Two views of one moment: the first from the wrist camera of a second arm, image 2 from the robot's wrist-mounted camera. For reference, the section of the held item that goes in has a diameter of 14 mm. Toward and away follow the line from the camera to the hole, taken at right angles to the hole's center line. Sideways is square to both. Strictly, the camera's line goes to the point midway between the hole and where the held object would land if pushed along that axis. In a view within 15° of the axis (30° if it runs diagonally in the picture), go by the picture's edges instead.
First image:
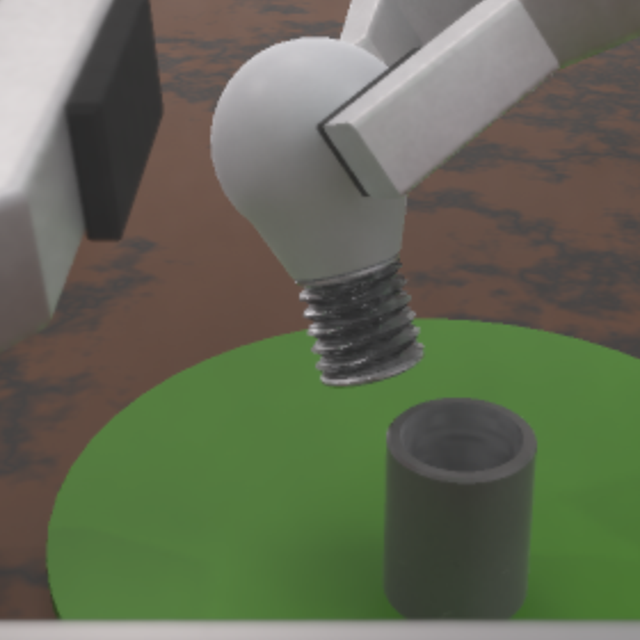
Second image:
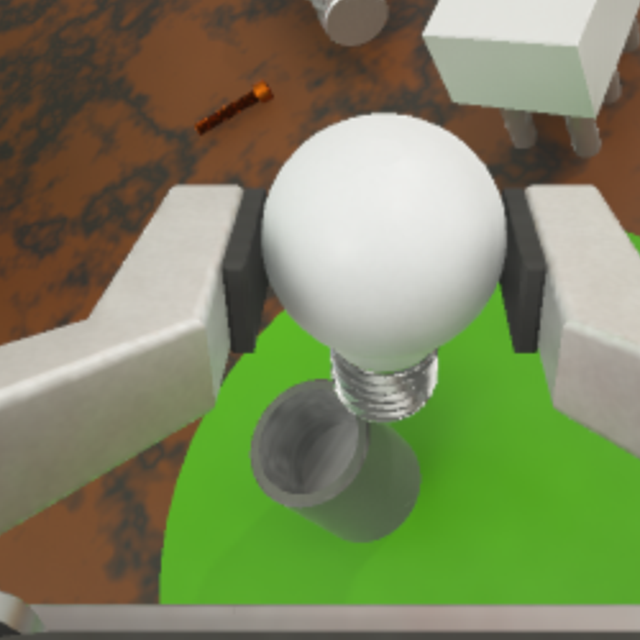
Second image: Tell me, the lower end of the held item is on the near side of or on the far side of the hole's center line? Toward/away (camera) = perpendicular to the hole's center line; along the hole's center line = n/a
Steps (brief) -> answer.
The second image: leading end at (384, 379), hole at (307, 440)
The first image: leading end at (373, 369), hole at (461, 435)
Let g be the gap along the axis, d the offset away from the second image's camera, and s the offset downward in the second image
s ≈ -12.9 mm
In the second image it looks -3.4 mm out along the axis: 0.53 g + 0.84 d + 0.08 s = -3.4
In the first image it looks 7.5 mm out along the axis: 0.84 g - 0.53 d - 0.12 s = 7.5
Solving: g = 3.8 mm, d = -5.2 mm
Answer: near side

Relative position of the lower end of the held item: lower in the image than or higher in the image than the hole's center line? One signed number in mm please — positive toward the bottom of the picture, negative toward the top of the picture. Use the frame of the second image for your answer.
-12.9

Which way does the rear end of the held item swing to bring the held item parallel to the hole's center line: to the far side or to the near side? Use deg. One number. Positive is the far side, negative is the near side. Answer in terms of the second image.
11

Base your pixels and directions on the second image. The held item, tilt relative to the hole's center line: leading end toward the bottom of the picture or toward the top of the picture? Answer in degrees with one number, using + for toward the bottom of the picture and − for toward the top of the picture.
19
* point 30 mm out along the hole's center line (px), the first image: (471, 207)
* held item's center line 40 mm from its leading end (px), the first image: (295, 61)
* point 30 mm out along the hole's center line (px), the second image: (191, 353)
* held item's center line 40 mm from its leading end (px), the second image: (384, 171)
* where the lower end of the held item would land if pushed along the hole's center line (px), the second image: (394, 389)
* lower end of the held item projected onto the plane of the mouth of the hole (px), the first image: (373, 396)
